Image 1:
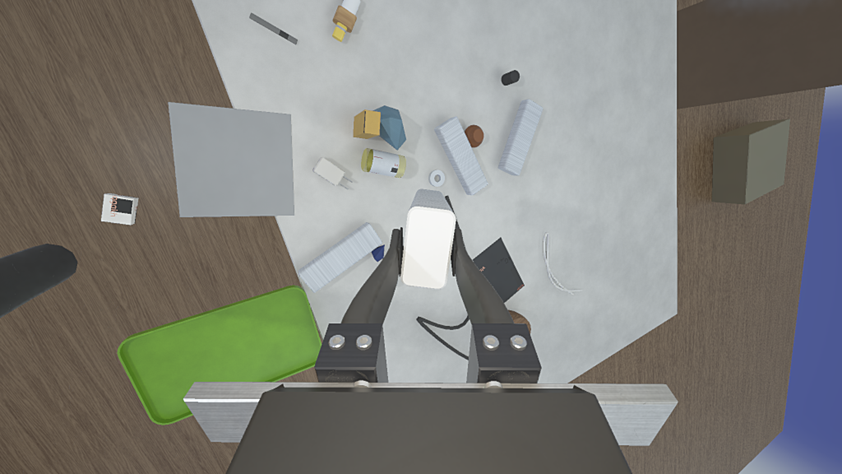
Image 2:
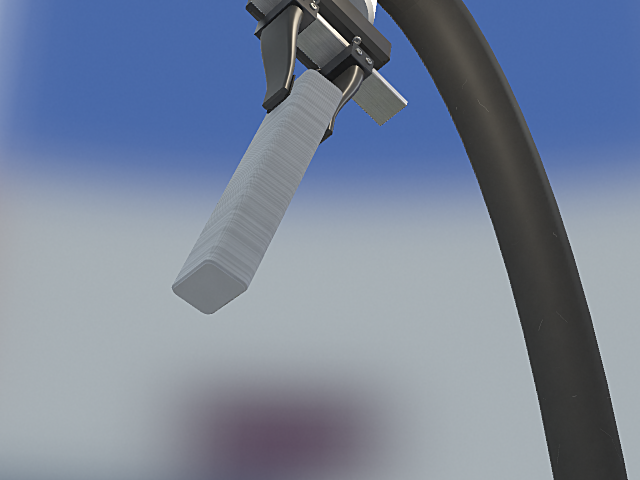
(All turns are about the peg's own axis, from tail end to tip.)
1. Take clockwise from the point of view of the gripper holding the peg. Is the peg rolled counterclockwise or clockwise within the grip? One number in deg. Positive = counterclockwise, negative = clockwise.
-7

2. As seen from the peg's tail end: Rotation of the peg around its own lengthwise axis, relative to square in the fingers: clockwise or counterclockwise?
clockwise

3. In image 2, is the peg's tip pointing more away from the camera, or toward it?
toward

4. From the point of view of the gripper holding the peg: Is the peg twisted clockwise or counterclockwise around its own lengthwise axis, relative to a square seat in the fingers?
clockwise

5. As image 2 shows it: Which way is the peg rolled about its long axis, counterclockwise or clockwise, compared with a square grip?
counterclockwise
